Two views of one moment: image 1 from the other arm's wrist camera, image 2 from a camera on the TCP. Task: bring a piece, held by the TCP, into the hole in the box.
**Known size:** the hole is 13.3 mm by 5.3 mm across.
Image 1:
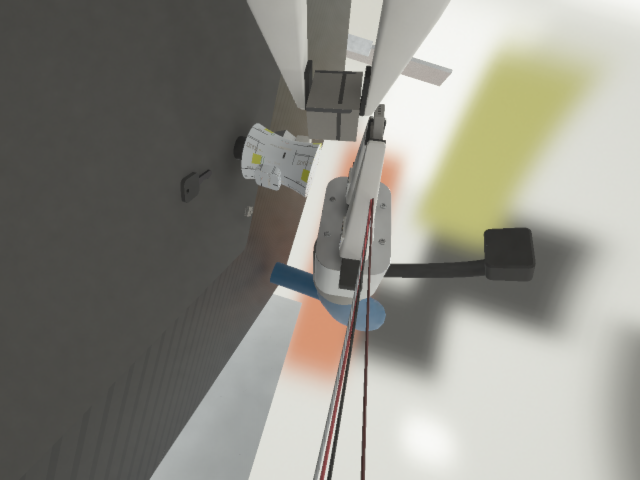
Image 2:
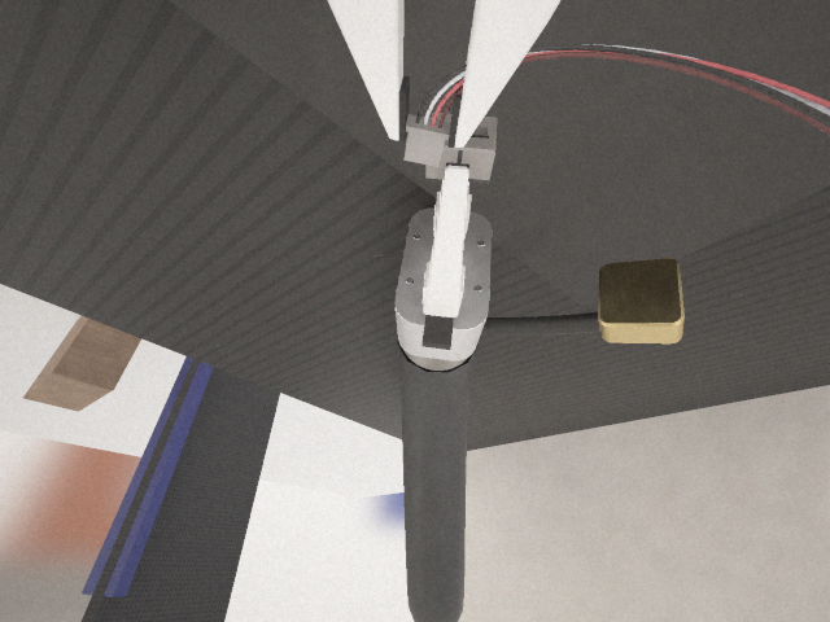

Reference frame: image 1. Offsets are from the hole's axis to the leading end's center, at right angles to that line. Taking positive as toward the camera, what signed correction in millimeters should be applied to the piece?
+16.9 mm

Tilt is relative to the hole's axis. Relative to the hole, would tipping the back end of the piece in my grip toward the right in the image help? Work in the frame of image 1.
No

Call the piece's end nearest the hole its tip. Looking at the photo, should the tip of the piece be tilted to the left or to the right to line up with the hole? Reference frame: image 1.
To the right.

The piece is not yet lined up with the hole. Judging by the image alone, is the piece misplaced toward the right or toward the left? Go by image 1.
Toward the right

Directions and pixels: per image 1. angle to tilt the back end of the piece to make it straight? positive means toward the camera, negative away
-9°
